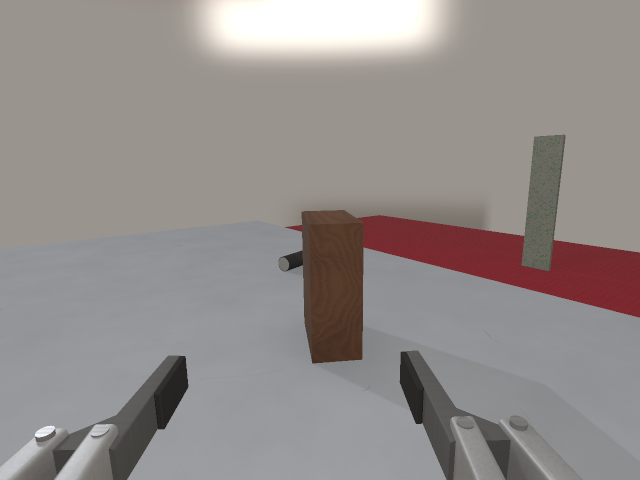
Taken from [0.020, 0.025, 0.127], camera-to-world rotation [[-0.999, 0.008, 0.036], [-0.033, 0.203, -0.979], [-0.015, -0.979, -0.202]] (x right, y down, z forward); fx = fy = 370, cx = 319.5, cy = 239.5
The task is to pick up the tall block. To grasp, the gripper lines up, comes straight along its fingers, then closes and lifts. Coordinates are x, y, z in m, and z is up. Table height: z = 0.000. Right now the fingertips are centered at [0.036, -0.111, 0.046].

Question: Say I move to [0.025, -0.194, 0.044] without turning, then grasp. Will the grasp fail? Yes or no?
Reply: Yes

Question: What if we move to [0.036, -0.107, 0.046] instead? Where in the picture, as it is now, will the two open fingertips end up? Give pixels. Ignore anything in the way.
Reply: [183, 376] and [401, 372]

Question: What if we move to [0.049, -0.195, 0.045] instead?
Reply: [217, 298] and [354, 295]

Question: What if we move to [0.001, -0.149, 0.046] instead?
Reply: [285, 330] and [456, 326]

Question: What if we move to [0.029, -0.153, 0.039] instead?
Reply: [233, 338] and [398, 335]
